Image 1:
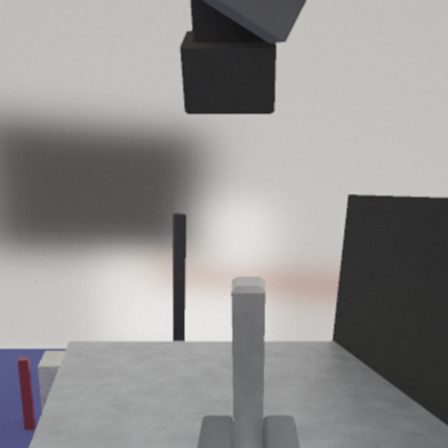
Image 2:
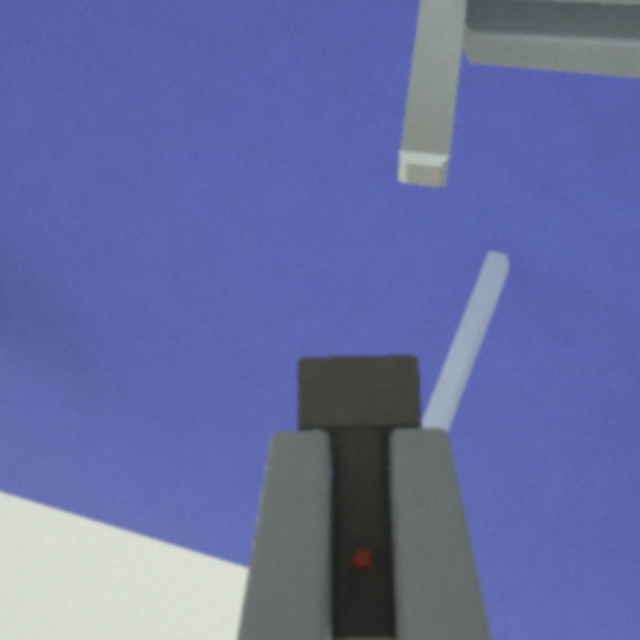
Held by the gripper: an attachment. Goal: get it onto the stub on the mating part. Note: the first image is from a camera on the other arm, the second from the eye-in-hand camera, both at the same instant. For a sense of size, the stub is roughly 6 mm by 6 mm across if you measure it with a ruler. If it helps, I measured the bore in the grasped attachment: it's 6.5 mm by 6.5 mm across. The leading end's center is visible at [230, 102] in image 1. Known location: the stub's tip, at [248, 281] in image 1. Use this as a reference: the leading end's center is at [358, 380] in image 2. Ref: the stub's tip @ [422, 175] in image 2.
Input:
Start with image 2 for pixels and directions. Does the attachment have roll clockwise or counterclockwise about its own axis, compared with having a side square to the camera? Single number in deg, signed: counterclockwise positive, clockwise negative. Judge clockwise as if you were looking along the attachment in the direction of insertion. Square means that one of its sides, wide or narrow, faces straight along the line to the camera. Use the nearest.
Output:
0
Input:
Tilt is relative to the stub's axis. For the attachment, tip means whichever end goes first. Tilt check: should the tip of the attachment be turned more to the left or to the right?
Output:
right
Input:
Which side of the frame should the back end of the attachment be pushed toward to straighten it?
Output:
Left
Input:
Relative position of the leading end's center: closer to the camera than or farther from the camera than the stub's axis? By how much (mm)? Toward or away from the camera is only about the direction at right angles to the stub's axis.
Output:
farther, 3.0 mm
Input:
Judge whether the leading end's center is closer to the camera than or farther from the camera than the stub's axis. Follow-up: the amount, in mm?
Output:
farther, 3.0 mm
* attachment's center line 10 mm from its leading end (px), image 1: [228, 25]
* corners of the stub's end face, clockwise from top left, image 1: [236, 276], [259, 276], [260, 285], [236, 285]
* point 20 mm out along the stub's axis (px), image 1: [248, 160]
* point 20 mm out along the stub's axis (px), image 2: [405, 316]
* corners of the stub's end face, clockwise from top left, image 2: [406, 163], [440, 166], [438, 186], [405, 183]
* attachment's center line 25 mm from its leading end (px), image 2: [363, 593]
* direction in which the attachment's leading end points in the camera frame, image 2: [-0.03, -0.91, 0.40]
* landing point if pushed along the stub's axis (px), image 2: [386, 184]
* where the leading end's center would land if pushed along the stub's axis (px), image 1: [233, 271]
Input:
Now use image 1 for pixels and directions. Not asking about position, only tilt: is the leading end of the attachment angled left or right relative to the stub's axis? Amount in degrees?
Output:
0 deg
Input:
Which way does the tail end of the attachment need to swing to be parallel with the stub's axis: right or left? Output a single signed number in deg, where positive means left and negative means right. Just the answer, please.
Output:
0
